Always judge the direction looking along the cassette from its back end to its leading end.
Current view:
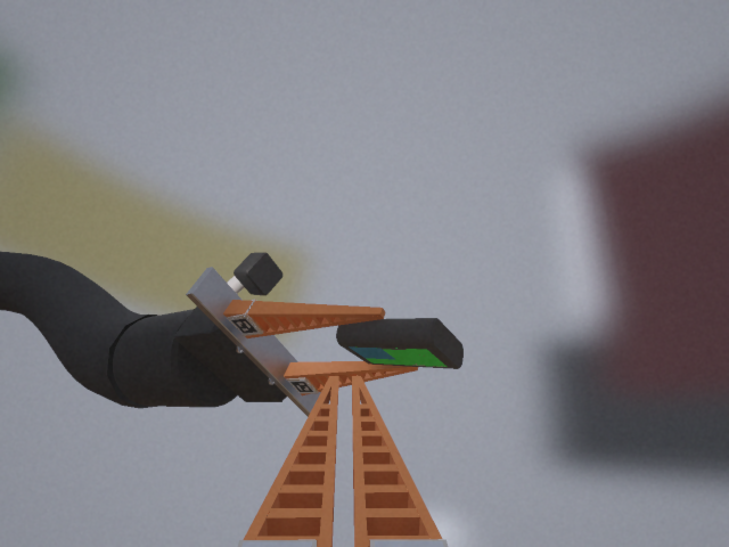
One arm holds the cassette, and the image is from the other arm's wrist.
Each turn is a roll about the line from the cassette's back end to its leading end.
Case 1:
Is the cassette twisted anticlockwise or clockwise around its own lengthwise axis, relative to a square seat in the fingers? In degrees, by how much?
clockwise, 17°
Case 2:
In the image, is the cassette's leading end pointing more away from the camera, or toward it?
toward
